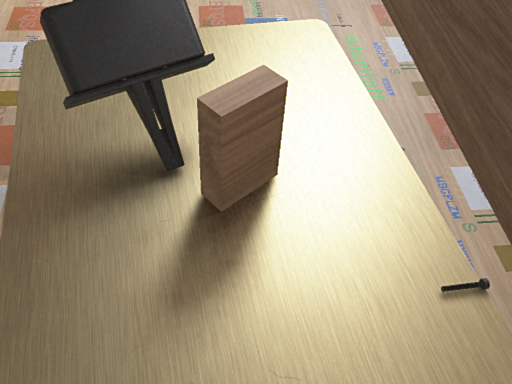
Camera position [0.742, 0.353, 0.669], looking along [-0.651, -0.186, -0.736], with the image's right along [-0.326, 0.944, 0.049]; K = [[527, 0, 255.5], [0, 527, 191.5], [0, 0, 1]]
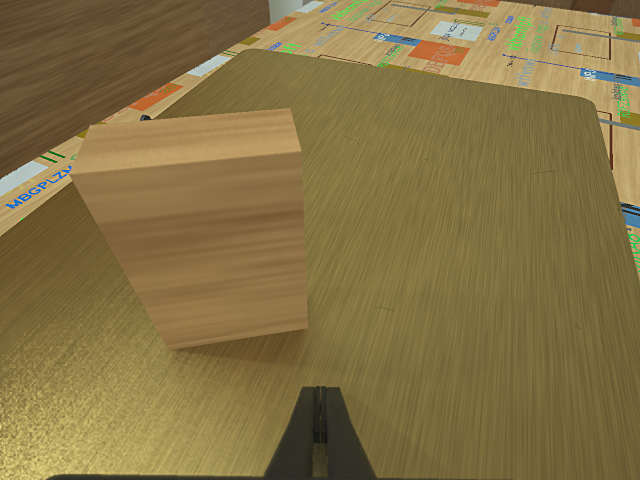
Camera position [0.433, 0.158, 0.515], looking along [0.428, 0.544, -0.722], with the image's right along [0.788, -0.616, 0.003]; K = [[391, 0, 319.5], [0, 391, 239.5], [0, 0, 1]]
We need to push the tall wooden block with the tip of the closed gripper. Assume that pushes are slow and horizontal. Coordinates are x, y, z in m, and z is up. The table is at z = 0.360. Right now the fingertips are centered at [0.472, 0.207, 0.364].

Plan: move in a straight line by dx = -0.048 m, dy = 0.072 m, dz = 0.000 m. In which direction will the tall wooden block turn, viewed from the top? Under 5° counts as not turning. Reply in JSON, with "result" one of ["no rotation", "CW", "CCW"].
{"result": "CW"}

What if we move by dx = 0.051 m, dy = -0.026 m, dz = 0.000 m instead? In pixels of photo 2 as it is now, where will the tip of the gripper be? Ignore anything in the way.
[458, 365]

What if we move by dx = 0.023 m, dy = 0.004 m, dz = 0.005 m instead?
[357, 344]
